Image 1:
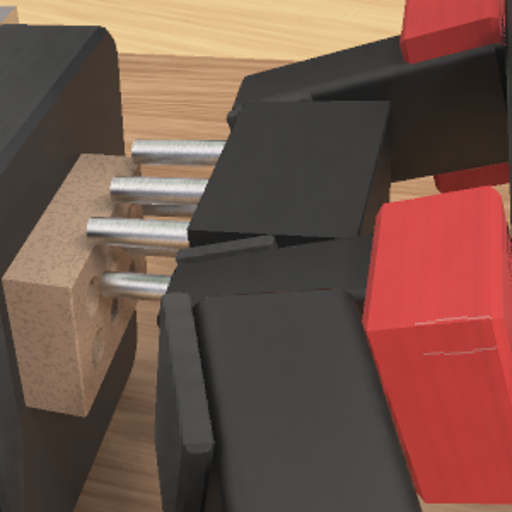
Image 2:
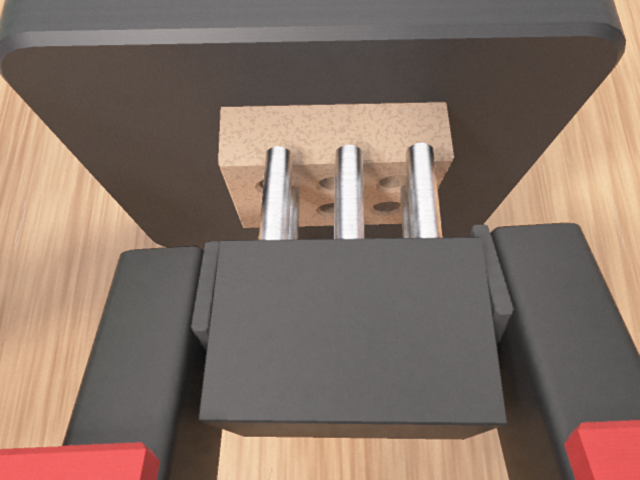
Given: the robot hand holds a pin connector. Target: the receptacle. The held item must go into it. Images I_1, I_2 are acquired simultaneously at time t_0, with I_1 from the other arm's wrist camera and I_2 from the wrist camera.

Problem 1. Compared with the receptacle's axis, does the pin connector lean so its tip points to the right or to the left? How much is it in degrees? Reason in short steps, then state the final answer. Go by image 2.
Tip at (349, 172)
30 mm back along its center line: (350, 334)
If it were straight, that would be at (358, 338)
The difference has a component of 8.4 px to the left
At about 6.32 px/mm, that's 8.4 / 6.32 = 1.3 mm
Its back end leans asin(1.3 / 30) = 2° that way, so its tip points to the right
=> Right, 2°
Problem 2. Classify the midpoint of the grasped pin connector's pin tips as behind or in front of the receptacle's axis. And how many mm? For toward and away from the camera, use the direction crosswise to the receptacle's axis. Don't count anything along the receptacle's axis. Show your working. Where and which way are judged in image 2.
Image 2: tip at (349, 172), receptacle at (334, 198)
Image 1: tip at (121, 216), receptacle at (114, 283)
Let g be the gap along the axis, d the offset away from image 2's camera, and s the offset to the right in image 2
s ≈ 3.2 mm
In image 2 it looks -4.6 mm out along the axis: 0.91 g + 0.42 d - 0.01 s = -4.6
In image 1 it looks -12.4 mm across the axis (down is positive): 0.73 d - 0.68 s = -12.4
Solving: g = 1.4 mm, d = -14.0 mm
=> In front, 14.0 mm
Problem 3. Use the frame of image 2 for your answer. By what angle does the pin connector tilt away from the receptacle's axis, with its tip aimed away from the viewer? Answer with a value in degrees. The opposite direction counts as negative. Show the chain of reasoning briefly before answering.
If it were straight, the pin connector would be seen about 62° from end-on
It's seen about 56° from end-on
Its back end leans 62 - 56 = 6° toward the viewer, so its tip points away from the viewer
=> +6
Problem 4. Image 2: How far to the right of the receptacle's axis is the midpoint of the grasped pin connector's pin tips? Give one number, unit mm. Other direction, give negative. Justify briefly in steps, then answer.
Tip at (349, 172), receptacle at (334, 198)
Gap along the axis ≈ 1.5 mm
Pushed straight in, it lands at (348, 165)
Its miss has a component of 16.3 px to the right
Scale that way ≈ 5.09 px/mm
Offset = 16.3 / 5.09 = 3.2 mm
=> +3.2
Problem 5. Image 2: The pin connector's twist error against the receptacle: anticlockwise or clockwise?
The twist error is anticlockwise.
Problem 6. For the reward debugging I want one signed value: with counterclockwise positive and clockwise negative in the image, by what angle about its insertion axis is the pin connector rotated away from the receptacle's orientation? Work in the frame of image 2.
4°
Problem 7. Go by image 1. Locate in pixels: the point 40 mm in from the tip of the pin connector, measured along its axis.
(349, 227)
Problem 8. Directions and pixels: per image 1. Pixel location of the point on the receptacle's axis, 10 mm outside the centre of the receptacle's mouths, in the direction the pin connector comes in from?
(165, 290)
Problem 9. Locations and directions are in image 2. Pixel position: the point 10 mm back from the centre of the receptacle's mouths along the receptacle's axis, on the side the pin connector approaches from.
(336, 243)
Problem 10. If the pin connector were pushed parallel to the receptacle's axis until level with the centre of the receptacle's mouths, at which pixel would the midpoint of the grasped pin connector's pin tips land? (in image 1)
(113, 215)
